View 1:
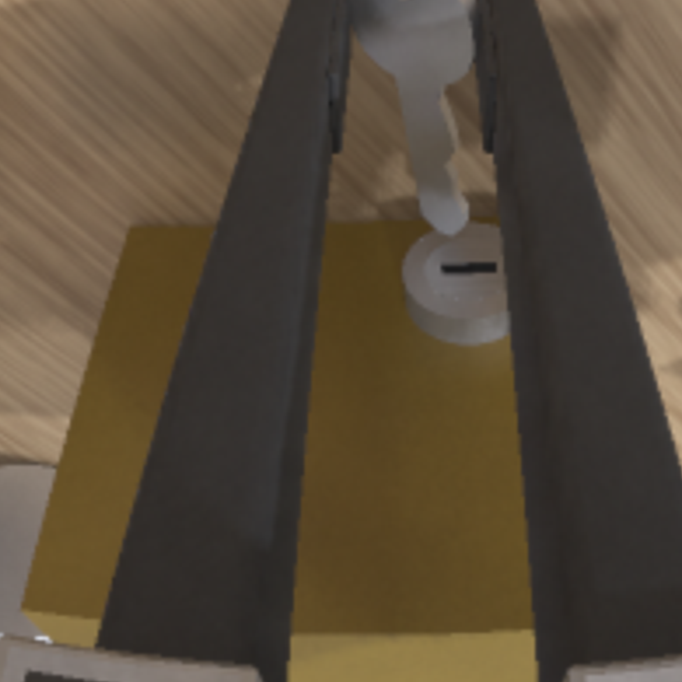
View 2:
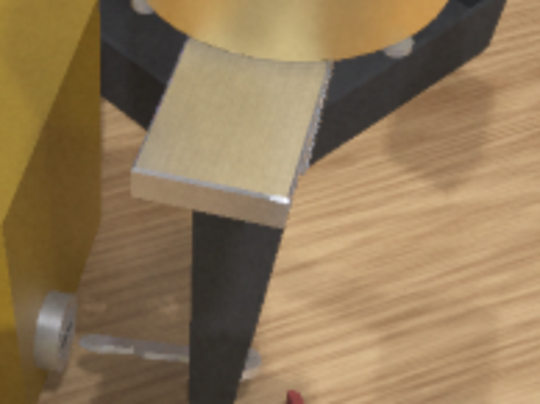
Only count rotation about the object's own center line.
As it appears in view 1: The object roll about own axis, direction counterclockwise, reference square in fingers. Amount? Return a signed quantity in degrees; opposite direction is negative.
-30
